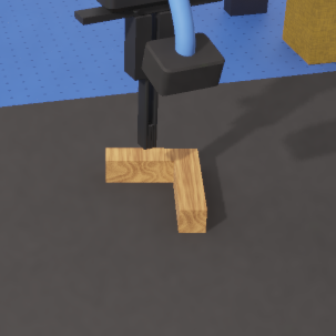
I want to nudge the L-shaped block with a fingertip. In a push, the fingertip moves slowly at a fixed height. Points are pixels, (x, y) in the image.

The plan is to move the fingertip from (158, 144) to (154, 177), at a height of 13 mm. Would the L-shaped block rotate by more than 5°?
Yes
